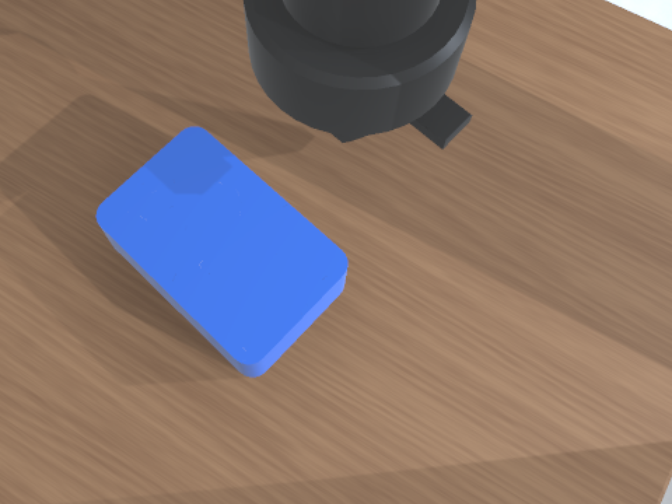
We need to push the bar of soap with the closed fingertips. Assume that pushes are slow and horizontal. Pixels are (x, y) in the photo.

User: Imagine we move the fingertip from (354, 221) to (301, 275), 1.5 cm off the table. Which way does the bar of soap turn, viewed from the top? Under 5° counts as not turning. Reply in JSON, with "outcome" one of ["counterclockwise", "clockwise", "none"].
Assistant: {"outcome": "clockwise"}
